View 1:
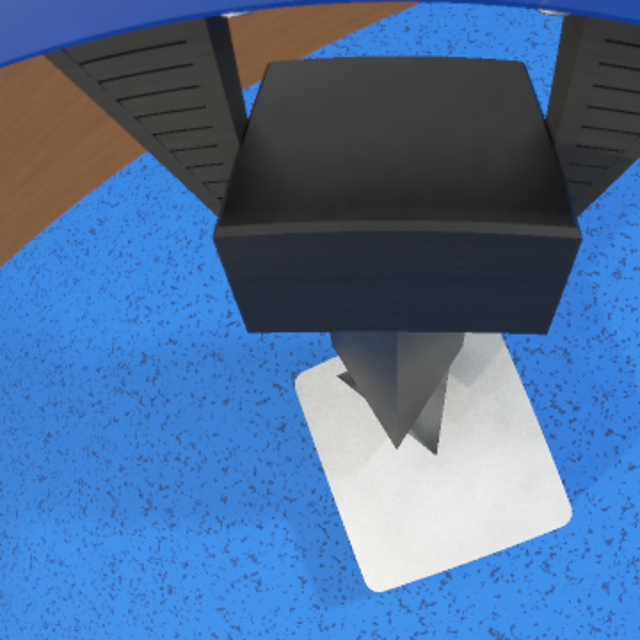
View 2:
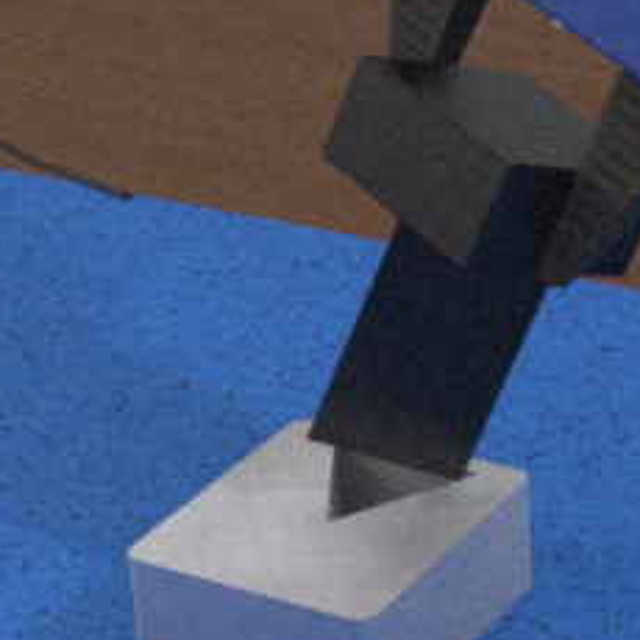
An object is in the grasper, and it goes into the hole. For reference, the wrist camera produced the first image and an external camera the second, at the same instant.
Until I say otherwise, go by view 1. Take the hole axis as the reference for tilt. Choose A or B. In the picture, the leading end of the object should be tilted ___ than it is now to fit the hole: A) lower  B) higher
B

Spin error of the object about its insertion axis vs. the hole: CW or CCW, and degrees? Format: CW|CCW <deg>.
CW 19

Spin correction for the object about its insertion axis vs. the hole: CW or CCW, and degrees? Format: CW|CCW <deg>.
CCW 19

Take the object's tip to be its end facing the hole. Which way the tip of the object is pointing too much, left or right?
It points too much to the left.

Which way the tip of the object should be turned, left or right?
It should be turned to the right.

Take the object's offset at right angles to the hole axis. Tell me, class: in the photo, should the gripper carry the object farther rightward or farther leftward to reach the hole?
It should carry it farther rightward.
